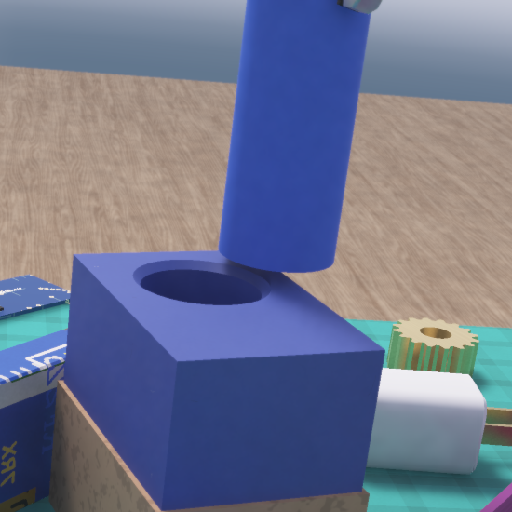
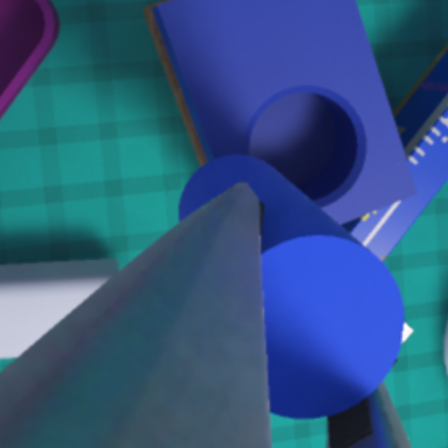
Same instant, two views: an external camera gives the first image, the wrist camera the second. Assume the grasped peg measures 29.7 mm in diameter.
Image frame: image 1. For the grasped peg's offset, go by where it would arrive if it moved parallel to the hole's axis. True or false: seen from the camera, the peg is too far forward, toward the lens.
False
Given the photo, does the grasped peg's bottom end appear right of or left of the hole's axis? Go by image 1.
right
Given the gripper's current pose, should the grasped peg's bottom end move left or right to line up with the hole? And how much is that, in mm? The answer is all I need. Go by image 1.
17.5 mm left
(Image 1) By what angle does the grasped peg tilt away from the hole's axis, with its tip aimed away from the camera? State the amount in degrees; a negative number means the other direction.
0.0
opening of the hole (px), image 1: [201, 281]
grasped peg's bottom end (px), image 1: [275, 254]
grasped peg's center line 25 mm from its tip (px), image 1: [288, 158]
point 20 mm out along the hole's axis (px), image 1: [210, 202]
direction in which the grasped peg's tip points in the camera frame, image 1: [-0.09, 0.93, 0.37]
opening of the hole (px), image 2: [305, 148]
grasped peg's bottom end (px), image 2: [235, 210]
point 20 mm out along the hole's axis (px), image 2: [324, 159]
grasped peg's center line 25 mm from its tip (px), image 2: [251, 233]
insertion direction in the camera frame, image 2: [-0.21, -0.11, 0.97]
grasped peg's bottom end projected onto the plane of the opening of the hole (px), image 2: [233, 207]
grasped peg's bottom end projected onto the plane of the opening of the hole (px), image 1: [274, 268]
